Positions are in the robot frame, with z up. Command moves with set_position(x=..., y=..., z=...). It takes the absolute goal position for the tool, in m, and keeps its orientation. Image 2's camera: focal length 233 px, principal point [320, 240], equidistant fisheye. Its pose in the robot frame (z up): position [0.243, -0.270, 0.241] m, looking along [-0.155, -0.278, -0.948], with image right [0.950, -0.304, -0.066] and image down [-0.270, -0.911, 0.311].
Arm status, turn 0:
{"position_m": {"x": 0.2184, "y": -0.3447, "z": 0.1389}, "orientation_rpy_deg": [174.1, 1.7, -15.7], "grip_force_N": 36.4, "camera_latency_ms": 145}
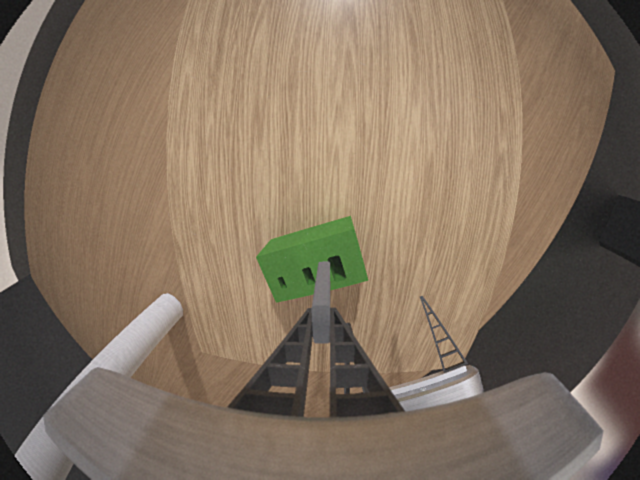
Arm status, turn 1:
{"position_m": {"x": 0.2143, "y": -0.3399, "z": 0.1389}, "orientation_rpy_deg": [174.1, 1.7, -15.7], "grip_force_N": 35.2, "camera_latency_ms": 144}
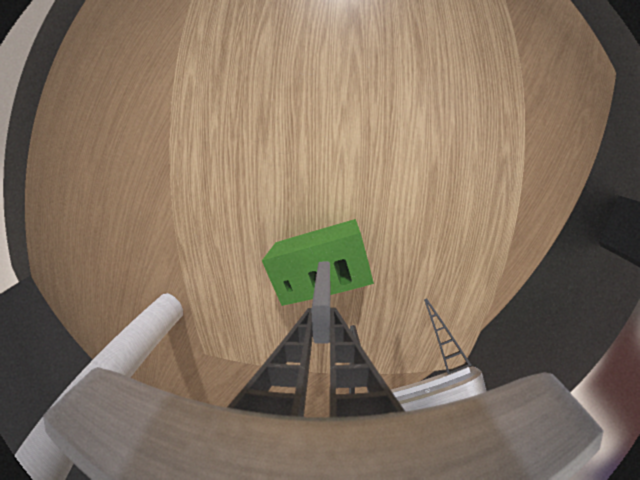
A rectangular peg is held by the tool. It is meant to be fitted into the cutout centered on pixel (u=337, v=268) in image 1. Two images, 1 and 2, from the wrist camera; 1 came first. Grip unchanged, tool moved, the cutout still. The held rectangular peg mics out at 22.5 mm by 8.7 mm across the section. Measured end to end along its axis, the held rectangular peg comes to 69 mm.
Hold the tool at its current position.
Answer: set_position(x=0.2143, y=-0.3399, z=0.1389)
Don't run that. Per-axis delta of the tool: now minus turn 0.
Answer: {"x": -0.0041, "y": 0.0048, "z": 0.0000}
